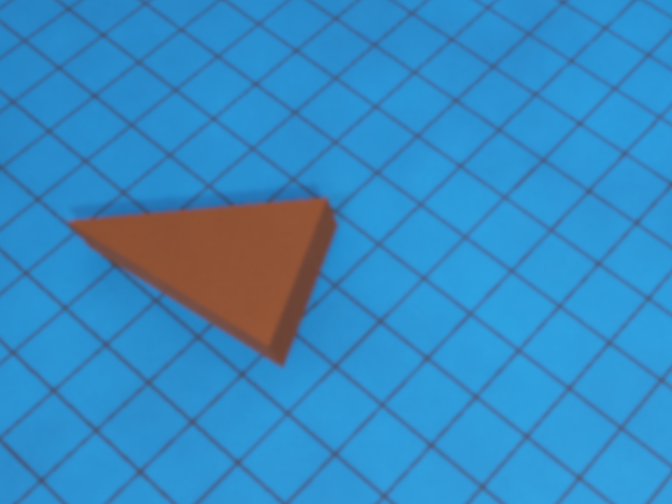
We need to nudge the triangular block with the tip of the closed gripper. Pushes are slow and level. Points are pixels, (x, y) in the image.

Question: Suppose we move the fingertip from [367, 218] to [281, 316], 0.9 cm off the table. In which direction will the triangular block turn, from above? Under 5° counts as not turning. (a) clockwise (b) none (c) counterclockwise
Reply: a
